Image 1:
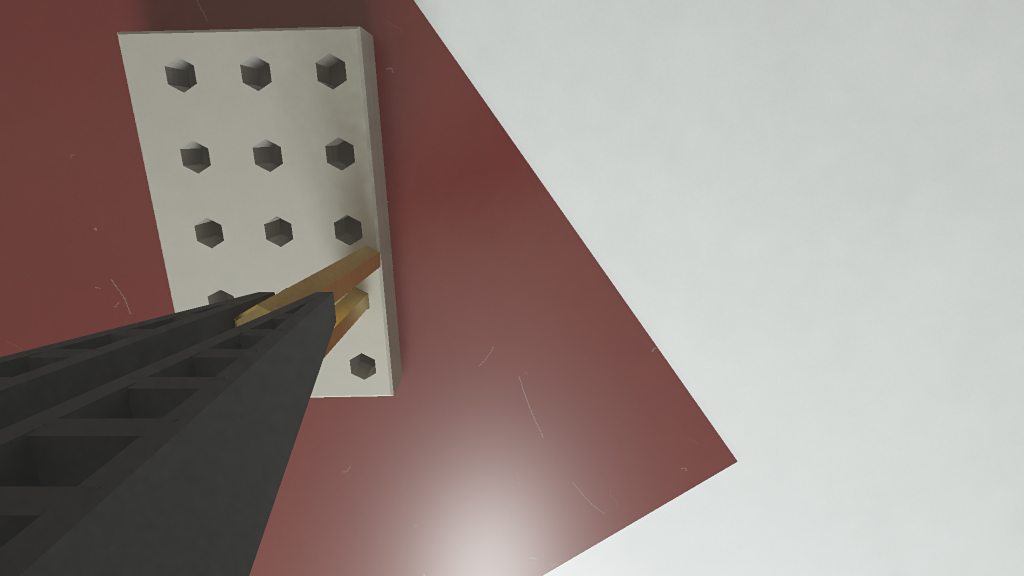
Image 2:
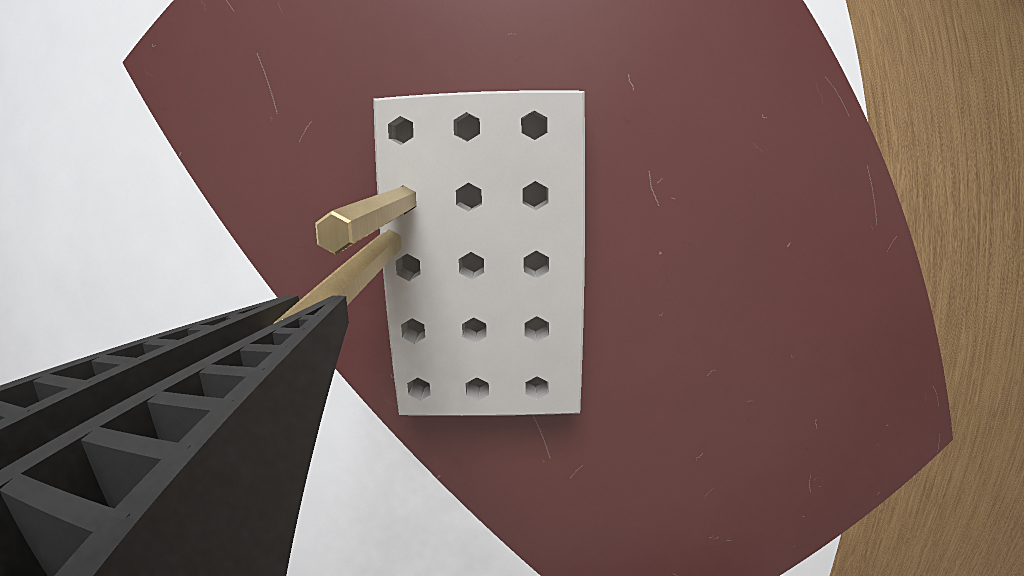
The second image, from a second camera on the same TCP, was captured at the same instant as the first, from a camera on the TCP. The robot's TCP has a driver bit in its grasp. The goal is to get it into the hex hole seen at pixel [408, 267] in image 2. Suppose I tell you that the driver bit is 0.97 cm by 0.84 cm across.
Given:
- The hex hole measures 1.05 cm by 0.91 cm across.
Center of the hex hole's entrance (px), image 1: (348, 230)
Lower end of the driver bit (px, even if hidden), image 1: (368, 259)
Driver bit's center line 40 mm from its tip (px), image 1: (332, 282)
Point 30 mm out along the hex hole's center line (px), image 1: (314, 248)
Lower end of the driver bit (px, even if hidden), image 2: (390, 241)
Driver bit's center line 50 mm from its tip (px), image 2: (340, 287)
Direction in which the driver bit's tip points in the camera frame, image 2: [0.04, -0.33, 0.94]
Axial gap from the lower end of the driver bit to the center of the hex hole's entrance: 0.4 mm
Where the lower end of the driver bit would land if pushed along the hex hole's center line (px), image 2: (390, 241)
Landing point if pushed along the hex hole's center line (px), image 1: (368, 258)
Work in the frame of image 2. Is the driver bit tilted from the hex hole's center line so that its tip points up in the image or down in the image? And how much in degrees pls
Up, 4°
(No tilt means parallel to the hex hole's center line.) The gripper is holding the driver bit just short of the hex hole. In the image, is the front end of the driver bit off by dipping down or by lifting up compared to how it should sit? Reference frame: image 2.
up
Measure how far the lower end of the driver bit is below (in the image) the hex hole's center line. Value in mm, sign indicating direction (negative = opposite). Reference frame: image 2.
-9.8
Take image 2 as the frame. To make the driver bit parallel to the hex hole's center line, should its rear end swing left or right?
Right
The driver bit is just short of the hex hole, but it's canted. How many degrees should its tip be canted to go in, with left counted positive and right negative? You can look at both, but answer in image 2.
+2°
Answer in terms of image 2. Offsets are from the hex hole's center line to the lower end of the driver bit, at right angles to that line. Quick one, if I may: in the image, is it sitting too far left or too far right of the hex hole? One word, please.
left
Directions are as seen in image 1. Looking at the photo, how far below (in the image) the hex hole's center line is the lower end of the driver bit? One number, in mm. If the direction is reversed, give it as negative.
9.8
